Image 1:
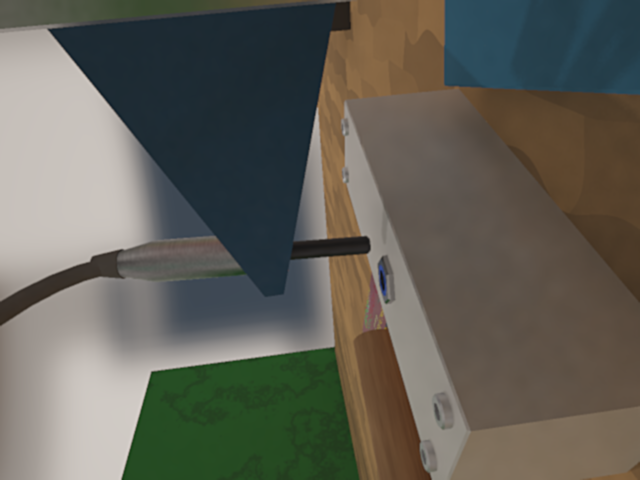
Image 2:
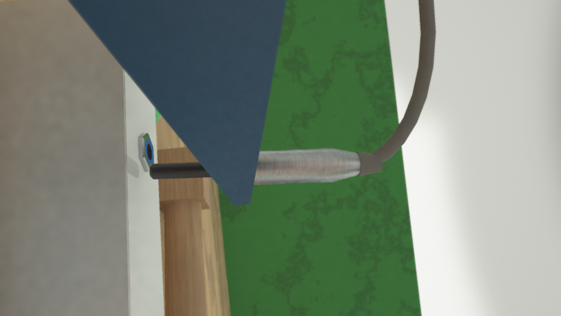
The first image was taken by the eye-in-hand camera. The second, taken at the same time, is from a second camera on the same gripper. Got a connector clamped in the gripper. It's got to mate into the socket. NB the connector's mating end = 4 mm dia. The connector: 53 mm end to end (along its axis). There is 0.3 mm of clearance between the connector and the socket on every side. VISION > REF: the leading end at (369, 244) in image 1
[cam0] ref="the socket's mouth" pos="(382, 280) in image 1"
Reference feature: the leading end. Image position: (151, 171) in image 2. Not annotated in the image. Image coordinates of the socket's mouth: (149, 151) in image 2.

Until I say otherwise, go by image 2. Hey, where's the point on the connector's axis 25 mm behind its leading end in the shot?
(250, 168)

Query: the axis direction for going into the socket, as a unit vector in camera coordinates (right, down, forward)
[-0.99, 0.10, -0.08]

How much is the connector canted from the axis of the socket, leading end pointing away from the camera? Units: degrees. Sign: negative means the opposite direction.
1

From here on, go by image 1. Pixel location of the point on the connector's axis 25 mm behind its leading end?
(253, 253)

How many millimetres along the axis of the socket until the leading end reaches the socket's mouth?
1.5 mm

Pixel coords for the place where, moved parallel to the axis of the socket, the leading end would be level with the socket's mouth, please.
(376, 243)

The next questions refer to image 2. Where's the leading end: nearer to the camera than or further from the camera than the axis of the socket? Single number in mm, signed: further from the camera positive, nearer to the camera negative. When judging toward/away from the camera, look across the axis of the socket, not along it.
-6.1

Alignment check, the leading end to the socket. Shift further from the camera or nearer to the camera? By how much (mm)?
6.1 mm further

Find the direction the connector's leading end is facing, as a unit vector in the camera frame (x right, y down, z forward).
[-1.00, 0.04, -0.08]

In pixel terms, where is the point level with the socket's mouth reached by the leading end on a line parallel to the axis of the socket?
(145, 172)

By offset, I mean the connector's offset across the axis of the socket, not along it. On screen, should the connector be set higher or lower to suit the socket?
higher

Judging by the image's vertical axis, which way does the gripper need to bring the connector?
Up

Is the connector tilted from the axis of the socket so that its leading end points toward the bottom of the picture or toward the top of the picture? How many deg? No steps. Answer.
4° up

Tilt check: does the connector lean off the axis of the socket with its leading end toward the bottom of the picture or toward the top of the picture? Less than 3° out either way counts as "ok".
up

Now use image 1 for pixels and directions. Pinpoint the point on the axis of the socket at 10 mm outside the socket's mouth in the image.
(335, 286)
